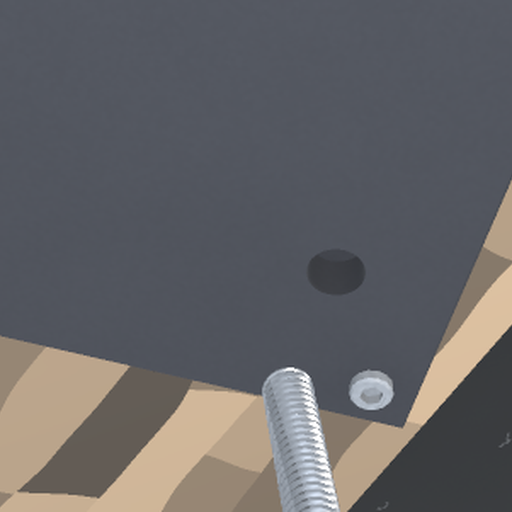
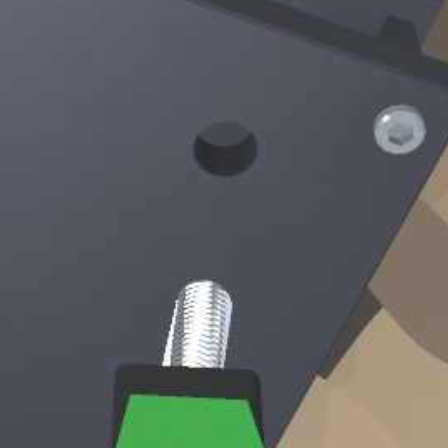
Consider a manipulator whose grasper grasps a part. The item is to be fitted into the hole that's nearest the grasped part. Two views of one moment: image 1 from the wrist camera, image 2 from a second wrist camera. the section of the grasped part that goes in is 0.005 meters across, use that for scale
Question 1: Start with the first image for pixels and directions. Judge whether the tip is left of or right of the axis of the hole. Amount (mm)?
left, 4.3 mm

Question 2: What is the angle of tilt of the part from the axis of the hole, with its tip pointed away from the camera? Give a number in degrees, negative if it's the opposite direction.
7

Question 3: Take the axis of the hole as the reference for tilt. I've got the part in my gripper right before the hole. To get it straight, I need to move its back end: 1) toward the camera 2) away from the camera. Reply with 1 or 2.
2

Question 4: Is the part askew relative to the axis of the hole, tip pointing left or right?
left

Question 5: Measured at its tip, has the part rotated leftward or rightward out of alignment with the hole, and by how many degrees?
Leftward, 10°

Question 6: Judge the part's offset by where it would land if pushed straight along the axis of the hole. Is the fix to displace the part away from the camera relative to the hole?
Yes

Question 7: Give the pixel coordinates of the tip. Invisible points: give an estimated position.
(287, 387)

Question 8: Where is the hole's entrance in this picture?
(336, 272)

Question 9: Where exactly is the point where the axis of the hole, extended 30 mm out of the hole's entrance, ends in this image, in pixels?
(326, 485)

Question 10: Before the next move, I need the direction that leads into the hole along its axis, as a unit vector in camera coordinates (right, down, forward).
[0.00, -0.51, 0.86]

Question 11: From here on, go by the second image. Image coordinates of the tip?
(204, 303)

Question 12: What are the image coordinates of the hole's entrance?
(225, 149)

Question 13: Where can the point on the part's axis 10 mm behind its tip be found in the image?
(194, 357)

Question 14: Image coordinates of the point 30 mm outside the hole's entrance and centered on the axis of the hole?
(234, 343)

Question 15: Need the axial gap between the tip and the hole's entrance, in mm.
19.4 mm

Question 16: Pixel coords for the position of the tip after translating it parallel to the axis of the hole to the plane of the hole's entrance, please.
(201, 183)

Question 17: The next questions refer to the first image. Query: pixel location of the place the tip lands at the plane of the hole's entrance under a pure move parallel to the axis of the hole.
(296, 257)

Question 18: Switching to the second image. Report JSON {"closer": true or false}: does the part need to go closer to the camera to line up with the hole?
{"closer": true}

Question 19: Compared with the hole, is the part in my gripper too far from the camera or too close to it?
It's too far from the camera.

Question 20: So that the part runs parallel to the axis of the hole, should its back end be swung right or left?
right
